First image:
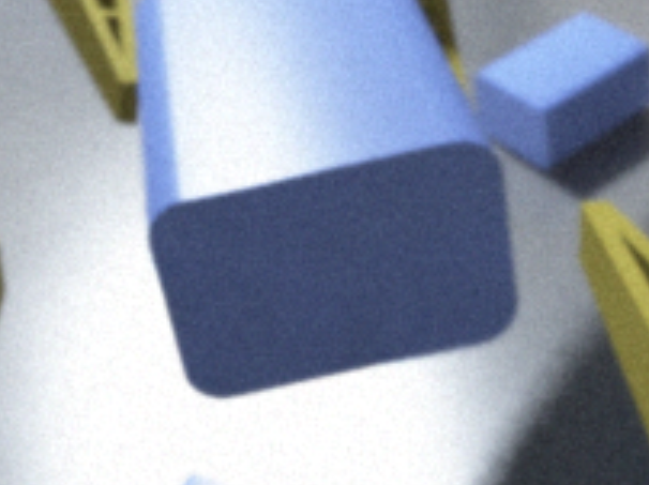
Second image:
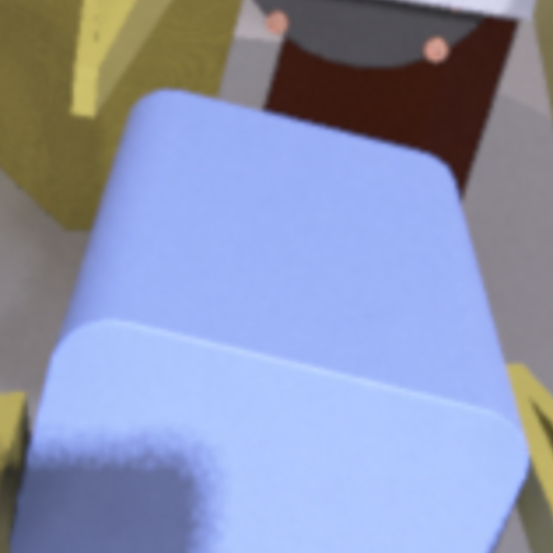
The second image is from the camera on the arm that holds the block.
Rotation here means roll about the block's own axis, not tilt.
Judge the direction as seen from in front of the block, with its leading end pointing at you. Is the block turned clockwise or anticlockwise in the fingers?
anticlockwise
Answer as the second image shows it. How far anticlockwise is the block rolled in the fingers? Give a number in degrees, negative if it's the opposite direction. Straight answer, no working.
-18
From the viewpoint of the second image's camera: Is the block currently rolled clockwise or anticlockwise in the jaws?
clockwise
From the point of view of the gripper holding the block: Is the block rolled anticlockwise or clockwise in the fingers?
clockwise
